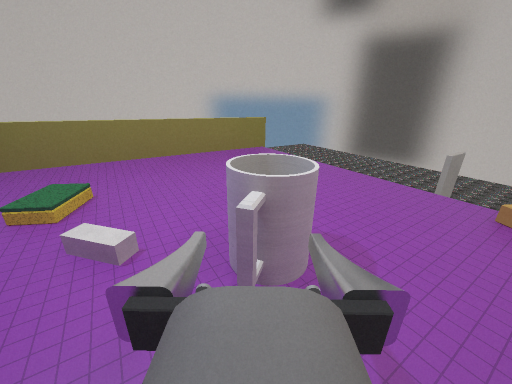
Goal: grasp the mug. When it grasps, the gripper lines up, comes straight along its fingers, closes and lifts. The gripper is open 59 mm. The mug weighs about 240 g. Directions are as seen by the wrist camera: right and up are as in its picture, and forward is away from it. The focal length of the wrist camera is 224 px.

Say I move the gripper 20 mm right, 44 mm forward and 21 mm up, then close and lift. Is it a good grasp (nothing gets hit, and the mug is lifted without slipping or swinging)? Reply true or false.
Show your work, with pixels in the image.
Open fingertips: [245, 200] and [321, 201]
Their height above the table: 78 mm
Way in: a finger hits the mug at [242, 223].
Answer: false

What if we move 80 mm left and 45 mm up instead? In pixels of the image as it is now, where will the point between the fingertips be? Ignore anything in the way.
[118, 162]

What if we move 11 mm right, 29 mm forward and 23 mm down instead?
[272, 264]

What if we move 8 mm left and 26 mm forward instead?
[244, 232]

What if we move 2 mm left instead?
[254, 240]

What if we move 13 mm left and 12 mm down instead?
[235, 260]

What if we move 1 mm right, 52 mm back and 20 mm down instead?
[260, 332]

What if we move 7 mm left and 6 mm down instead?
[244, 250]

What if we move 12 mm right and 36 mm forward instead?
[273, 229]
